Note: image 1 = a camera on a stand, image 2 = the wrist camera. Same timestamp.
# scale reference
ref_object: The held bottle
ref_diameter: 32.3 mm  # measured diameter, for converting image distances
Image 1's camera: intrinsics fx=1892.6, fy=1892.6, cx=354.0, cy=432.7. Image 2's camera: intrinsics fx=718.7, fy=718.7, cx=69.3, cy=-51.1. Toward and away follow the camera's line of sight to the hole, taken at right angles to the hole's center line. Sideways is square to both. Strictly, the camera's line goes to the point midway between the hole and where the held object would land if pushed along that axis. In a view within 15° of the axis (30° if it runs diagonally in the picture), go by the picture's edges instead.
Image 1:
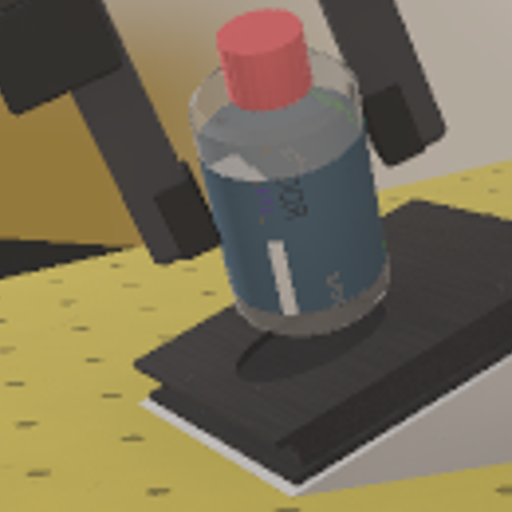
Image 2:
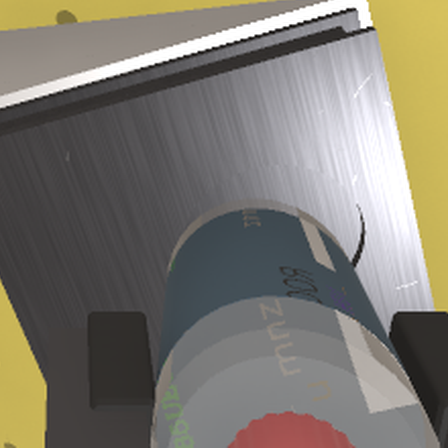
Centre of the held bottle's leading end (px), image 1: (313, 292)
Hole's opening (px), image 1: (310, 338)
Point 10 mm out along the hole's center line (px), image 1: (291, 296)
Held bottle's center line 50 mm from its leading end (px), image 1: (269, 81)
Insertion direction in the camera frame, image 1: [0.39, 0.84, 0.39]
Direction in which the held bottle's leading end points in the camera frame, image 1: [0.15, 0.74, 0.66]
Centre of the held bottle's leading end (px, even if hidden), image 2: (259, 286)
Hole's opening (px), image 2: (273, 242)
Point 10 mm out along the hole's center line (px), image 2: (288, 283)
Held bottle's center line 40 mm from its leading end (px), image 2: (286, 434)
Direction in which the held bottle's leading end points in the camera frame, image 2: [0.18, 0.01, 0.98]
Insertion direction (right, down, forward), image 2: [0.00, -0.31, 0.95]
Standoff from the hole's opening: 8 mm
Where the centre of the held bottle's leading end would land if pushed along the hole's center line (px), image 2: (248, 254)
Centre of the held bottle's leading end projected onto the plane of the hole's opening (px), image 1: (328, 325)
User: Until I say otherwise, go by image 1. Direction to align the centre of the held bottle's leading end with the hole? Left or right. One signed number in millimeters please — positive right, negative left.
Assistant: -4
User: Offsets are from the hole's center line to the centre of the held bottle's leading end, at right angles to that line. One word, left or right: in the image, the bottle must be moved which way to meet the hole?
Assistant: left
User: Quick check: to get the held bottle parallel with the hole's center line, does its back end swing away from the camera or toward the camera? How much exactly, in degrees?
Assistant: Away, 19.1°
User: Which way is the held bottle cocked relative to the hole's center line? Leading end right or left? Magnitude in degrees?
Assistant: Left, 10.1°
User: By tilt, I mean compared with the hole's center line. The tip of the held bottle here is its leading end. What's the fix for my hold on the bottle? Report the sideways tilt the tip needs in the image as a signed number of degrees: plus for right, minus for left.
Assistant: 10.1°
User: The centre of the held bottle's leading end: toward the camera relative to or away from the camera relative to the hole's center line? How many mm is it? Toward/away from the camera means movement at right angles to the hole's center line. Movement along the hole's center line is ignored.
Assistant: Away, 3 mm
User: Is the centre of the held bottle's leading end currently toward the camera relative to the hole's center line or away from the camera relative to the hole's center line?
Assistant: Away
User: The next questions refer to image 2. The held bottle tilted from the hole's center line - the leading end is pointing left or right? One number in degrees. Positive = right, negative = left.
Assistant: 3.0
